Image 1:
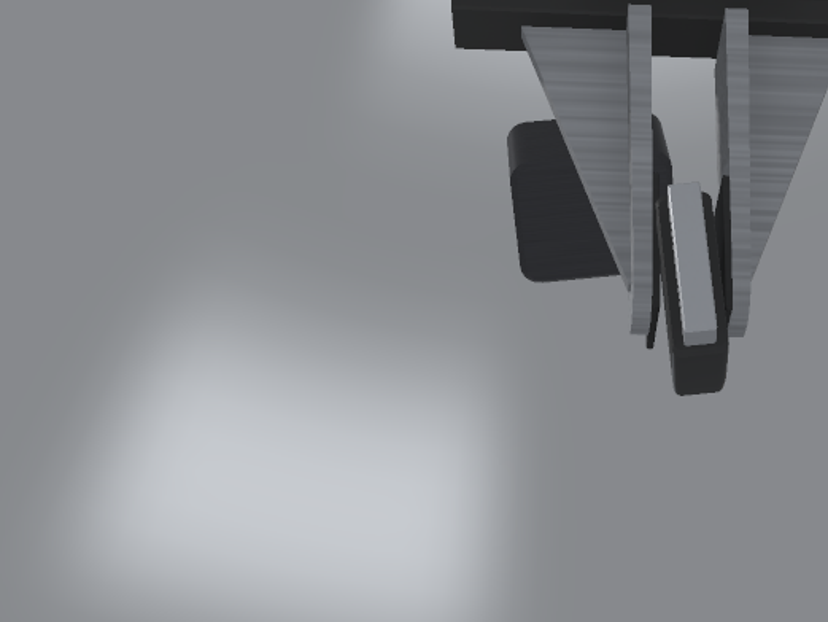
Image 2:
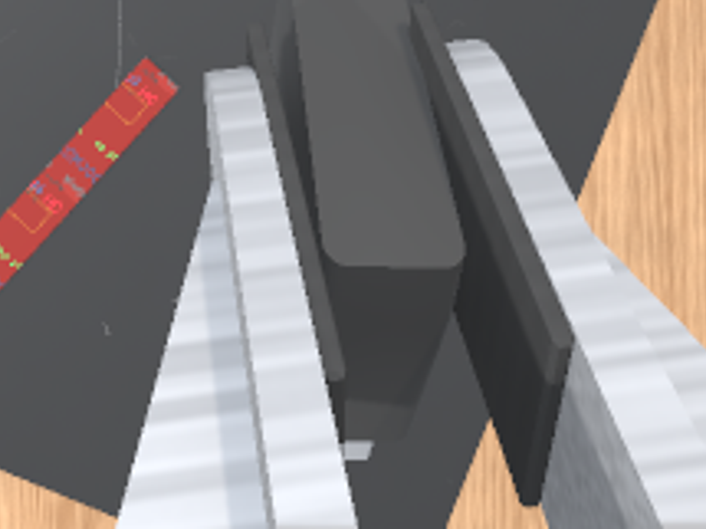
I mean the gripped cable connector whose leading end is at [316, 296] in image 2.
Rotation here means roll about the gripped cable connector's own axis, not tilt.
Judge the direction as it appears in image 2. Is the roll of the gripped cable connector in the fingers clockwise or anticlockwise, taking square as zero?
Clockwise
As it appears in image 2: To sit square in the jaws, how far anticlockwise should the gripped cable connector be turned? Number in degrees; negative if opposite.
6
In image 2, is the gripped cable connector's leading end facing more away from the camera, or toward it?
Away
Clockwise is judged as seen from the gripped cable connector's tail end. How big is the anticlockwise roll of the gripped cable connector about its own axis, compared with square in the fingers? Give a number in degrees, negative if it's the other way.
-6
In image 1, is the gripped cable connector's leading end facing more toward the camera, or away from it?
Toward
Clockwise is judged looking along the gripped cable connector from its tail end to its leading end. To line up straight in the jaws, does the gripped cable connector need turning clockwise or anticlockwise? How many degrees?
Anticlockwise, 6°
